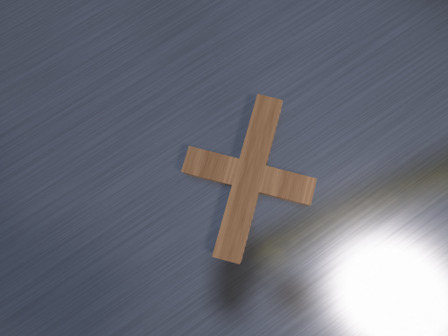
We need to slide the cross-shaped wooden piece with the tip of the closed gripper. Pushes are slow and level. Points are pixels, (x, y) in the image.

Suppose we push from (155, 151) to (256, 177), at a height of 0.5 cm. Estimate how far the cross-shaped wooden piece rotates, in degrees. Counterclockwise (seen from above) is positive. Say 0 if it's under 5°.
0
